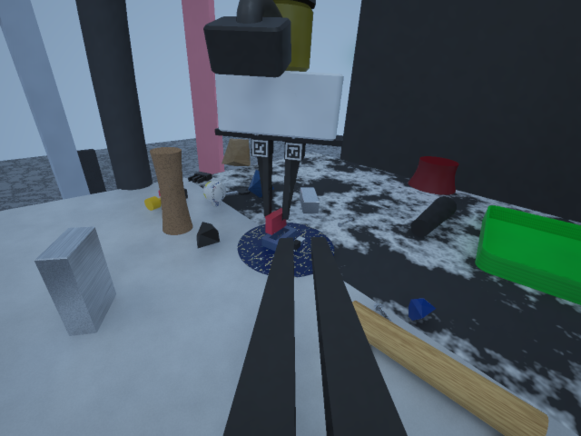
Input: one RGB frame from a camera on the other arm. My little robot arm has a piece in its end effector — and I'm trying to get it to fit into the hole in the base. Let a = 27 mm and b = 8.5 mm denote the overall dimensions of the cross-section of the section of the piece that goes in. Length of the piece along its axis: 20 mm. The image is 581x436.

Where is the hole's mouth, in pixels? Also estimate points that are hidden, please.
(279, 233)

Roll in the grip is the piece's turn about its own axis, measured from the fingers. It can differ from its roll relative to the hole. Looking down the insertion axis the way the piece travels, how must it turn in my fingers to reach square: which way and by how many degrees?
Counterclockwise, 23 degrees

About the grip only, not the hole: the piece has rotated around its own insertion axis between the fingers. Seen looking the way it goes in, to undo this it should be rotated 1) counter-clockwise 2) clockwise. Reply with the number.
1

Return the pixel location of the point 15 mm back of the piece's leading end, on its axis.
(276, 217)

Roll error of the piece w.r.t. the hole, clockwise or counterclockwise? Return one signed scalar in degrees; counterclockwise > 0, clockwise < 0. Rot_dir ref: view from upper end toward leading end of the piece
-2

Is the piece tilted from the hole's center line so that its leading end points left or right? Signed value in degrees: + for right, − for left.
0

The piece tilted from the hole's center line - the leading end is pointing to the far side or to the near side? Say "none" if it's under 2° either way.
none

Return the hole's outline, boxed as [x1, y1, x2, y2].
[268, 227, 290, 240]

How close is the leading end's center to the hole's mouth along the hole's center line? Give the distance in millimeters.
0 mm

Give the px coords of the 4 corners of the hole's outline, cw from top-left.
(268, 237), (283, 227), (290, 229), (275, 240)

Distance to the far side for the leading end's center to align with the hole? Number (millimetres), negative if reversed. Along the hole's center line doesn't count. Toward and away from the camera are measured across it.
-8

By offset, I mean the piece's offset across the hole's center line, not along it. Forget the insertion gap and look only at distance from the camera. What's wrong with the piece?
Too far from the camera.

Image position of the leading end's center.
(276, 229)

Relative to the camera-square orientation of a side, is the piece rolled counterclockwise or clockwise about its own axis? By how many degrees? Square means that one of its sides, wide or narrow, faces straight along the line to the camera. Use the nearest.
Clockwise, 36°

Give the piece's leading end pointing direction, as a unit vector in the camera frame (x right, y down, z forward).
[-0.05, 0.89, 0.46]
